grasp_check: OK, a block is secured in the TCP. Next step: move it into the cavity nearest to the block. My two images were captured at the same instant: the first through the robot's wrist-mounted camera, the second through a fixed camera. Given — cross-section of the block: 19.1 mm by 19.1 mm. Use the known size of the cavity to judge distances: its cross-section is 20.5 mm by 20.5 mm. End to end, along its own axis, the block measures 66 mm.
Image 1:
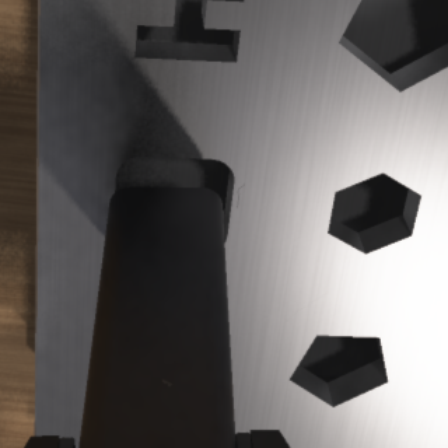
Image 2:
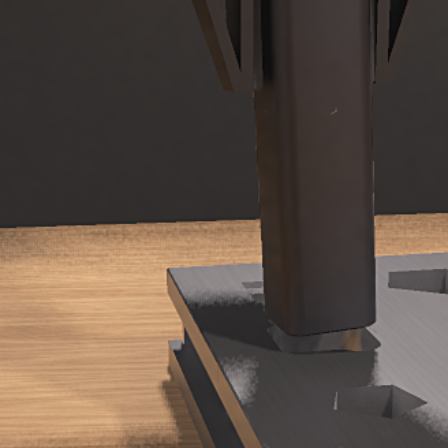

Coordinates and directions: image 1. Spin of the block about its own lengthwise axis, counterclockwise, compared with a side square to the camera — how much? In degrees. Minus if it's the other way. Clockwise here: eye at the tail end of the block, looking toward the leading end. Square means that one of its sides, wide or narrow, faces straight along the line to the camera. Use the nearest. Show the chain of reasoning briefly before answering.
Across its leading end, its midline runs from [113, 231] to [218, 231]
Square to the camera, that would run from [113, 229] to [218, 233]
So it's rolled about 2° counterclockwise
Answer: 2
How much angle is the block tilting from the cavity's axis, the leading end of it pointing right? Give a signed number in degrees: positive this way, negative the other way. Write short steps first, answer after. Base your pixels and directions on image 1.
Leading end at [166, 231]
30 mm back along its center line: [161, 362]
If it were straight, that would be at [173, 360]
The difference has a component of 11.8 px left
At about 7.0 px/mm, that's 11.8 / 7.0 = 1.7 mm
Its tail end leans asin(1.7 / 30) = 3° that way, so its leading end points right
Answer: 3
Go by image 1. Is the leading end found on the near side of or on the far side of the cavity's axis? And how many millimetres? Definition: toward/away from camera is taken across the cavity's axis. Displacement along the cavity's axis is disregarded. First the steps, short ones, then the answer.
Image 1: leading end at [166, 231], cavity at [172, 207]
Image 2: leading end at [319, 318], cavity at [322, 337]
Let g be the gap along the axis, d the offset away from image 1's camera, and s the offset to the right in image 1
s ≈ -1.4 mm
In image 1 it looks 4.0 mm out along the axis: 0.59 g + 0.81 d + 0.01 s = 4.0
In image 2 it looks 3.7 mm out along the axis: 0.95 g - 0.28 d + 0.11 s = 3.7
Solving: g = 4.5 mm, d = 1.6 mm
Answer: 1.6 mm to the far side
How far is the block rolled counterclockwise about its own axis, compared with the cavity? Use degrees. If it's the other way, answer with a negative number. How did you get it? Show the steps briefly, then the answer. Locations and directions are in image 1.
Across its leading end, its midline runs from [113, 231] to [218, 231]
Matched to the cavity, that would run from [113, 227] to [218, 235]
So it's rolled about 5° counterclockwise
Answer: 5
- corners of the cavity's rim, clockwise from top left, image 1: [117, 155], [237, 160], [225, 255], [111, 251]
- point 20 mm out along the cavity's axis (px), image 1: [178, 283]
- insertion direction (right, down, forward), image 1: [-0.03, -0.46, 0.89]
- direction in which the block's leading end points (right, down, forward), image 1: [0.02, -0.47, 0.88]
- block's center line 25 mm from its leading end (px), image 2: [315, 197]
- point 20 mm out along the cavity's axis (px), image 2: [324, 241]
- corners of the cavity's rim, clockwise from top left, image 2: [263, 325], [357, 319], [386, 349], [284, 355]
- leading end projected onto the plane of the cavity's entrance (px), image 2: [319, 340]
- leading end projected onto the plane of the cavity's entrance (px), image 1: [165, 215]
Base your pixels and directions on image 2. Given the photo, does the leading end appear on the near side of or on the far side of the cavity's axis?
near side
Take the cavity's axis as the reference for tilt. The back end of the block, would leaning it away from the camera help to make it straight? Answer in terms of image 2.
Yes
